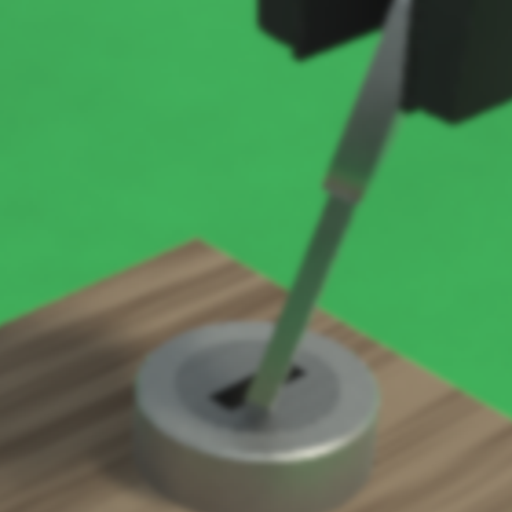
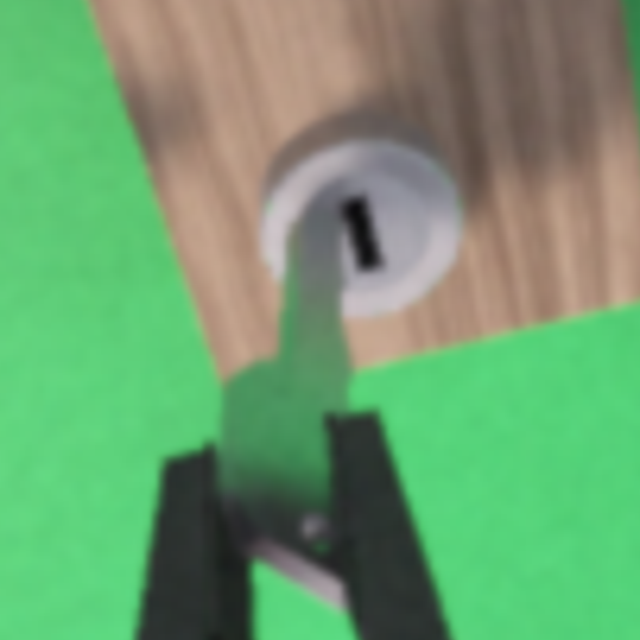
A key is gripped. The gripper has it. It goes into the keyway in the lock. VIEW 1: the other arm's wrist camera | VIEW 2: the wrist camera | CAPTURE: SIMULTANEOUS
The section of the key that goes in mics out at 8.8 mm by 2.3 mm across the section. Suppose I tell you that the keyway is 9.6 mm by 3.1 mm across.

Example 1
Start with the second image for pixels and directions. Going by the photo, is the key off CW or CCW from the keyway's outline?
It's off 30.8° CCW.
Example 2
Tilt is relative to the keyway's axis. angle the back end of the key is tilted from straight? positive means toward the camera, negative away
-13.7°
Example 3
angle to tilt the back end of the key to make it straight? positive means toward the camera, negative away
+13.7°
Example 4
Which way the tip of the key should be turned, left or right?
It should be turned to the left.
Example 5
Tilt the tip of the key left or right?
Left
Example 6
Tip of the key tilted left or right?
Right
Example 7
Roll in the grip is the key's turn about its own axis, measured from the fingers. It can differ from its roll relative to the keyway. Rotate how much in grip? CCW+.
-31.9°
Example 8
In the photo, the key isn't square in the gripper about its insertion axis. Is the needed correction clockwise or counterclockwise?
Clockwise
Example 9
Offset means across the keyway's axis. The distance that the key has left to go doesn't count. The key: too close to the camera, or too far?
Too close
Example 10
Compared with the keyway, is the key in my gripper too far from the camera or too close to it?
It's too close to the camera.
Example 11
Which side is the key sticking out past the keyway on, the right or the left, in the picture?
left
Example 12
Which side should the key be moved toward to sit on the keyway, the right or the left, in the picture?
right
